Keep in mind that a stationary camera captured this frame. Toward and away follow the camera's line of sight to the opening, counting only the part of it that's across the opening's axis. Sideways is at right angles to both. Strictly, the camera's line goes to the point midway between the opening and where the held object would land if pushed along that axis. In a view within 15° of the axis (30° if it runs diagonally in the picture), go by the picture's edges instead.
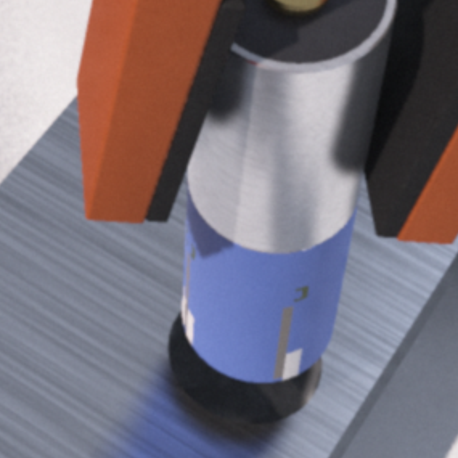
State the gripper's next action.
Tilt the grasped battery's rear end 6° right and 7° away from the camera, pivoting on its tip. Then push it straight in.
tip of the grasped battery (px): (257, 315)
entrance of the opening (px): (245, 354)
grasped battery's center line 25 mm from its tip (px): (270, 211)
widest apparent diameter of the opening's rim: 158 px
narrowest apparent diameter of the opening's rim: 130 px
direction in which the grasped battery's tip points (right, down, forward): [0.09, 0.56, 0.83]

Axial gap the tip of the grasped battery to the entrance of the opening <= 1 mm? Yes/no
no
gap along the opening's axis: 8.6 mm
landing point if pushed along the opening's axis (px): (244, 351)
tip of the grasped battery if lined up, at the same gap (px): (258, 318)
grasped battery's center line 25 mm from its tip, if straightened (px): (301, 198)
